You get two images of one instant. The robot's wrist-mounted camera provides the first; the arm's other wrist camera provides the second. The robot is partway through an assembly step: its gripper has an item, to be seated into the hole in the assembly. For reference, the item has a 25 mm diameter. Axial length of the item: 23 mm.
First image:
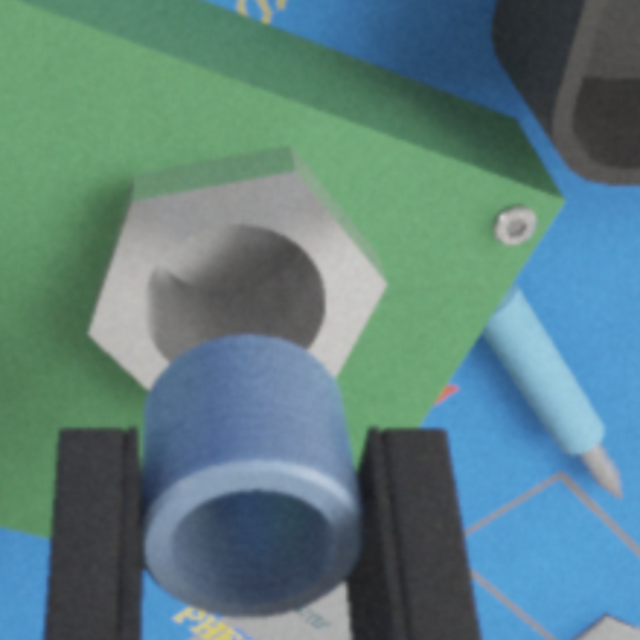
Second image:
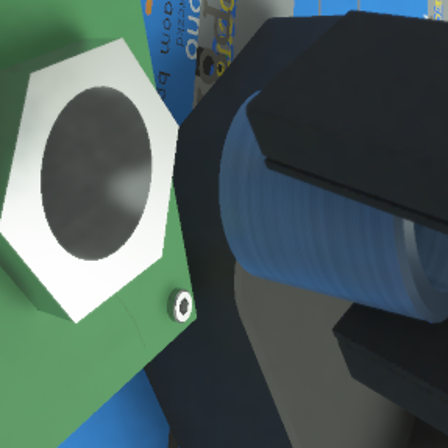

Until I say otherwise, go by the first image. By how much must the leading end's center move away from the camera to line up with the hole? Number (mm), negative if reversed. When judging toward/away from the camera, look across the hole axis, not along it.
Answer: 2.6

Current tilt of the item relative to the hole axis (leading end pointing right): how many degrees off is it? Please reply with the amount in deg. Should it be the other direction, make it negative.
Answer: 0

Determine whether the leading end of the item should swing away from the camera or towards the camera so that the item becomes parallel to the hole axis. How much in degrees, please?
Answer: 2° away

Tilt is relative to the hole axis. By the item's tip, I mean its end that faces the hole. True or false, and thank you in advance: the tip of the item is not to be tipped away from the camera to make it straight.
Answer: False
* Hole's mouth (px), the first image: [234, 309]
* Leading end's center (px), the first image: [242, 418]
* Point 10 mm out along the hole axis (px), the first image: [237, 347]
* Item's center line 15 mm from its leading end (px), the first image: [248, 501]
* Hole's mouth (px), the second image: [100, 171]
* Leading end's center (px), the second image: [270, 180]
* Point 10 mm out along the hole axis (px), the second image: [148, 178]
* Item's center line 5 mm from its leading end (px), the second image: [304, 185]
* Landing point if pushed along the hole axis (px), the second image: [108, 159]
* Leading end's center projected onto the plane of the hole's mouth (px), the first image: [233, 294]

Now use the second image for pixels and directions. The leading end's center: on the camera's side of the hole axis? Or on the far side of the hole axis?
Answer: Far side

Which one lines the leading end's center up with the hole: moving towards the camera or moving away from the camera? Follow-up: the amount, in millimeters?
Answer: 1.7 mm towards
